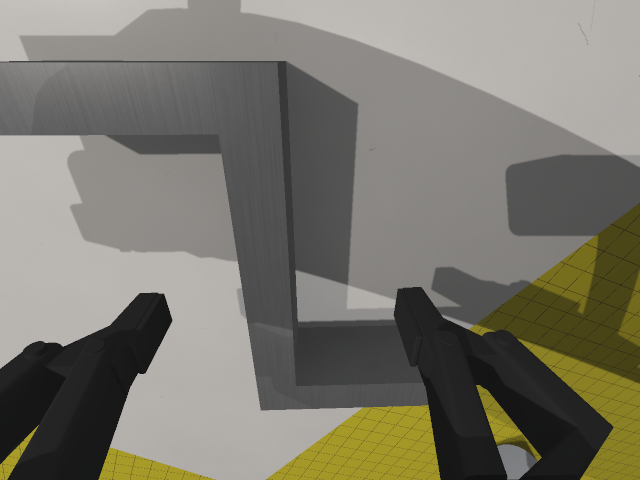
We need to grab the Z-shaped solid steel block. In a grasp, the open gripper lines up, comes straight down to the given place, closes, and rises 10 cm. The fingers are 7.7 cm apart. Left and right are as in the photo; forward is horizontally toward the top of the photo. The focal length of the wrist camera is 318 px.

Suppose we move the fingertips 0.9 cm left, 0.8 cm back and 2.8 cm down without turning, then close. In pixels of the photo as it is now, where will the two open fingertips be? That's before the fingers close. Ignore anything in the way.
[176, 277] and [357, 273]

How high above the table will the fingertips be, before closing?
0.9 cm

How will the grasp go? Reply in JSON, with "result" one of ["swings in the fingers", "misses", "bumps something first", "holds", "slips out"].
{"result": "holds"}
